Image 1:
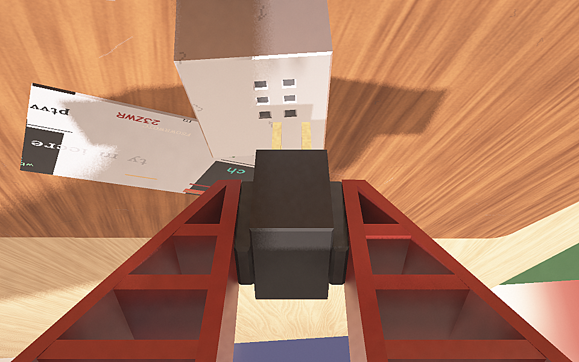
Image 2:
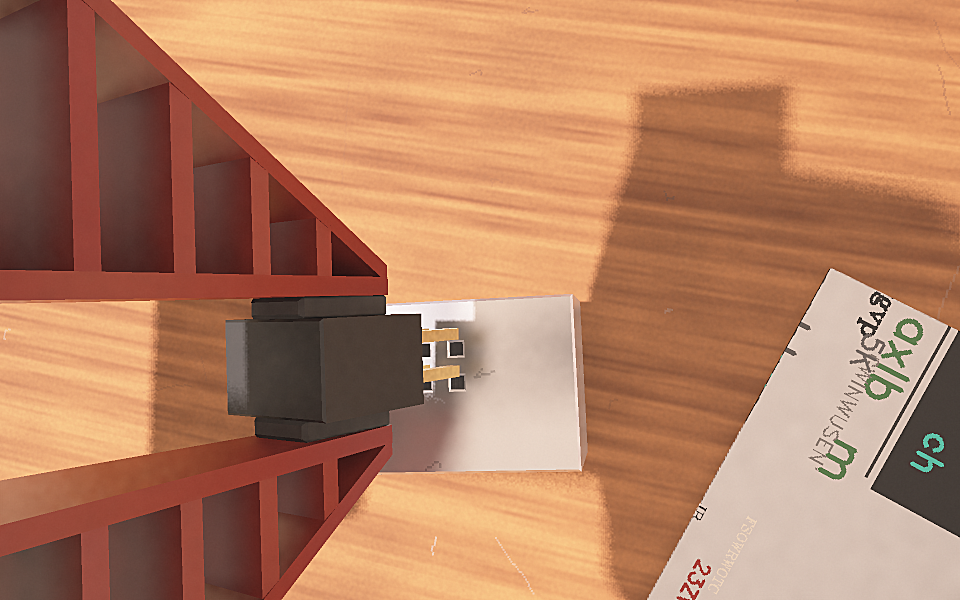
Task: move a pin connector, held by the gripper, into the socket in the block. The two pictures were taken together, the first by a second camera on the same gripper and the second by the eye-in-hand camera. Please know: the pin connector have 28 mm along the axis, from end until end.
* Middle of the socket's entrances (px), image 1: (276, 100)
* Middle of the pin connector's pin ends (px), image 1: (291, 147)
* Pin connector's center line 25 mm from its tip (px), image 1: (291, 254)
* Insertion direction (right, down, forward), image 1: [-0.06, -0.92, 0.40]
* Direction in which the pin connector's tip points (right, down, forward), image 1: [0.00, -0.67, 0.74]
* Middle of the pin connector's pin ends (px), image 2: (425, 351)
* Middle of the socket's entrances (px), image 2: (423, 367)
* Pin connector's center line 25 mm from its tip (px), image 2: (288, 367)
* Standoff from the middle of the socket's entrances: 9 mm
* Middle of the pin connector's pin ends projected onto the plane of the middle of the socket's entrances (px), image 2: (439, 351)
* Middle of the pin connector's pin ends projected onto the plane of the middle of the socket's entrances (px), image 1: (288, 106)
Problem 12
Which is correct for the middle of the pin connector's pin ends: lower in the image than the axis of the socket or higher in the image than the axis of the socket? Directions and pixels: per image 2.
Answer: Higher
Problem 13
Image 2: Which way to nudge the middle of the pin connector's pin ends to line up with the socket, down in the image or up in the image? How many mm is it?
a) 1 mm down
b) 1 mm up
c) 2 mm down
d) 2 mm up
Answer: c
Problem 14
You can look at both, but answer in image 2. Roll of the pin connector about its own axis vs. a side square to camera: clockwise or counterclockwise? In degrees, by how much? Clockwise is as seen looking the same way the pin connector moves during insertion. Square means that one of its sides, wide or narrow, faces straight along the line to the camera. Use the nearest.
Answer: Clockwise, 6°
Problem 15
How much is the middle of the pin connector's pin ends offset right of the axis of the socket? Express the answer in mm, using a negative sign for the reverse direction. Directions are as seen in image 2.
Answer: 2
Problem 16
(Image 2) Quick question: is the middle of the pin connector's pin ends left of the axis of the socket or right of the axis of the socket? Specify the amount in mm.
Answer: Right, 2 mm
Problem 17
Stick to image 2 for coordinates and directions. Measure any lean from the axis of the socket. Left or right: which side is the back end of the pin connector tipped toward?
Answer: Left
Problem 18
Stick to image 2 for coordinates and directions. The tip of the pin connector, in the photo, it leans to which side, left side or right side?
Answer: right
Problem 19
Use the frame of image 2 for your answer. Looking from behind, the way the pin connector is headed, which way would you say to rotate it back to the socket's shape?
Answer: Counterclockwise.
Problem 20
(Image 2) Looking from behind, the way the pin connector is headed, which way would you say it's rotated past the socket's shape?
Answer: Clockwise.
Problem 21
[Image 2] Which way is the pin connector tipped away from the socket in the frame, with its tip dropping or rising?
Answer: rising
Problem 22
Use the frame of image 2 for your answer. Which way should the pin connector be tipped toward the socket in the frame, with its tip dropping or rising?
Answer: dropping
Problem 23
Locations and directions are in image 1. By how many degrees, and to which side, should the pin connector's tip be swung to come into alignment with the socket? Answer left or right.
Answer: 3 degrees, left
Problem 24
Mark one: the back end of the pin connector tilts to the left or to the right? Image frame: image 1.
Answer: left
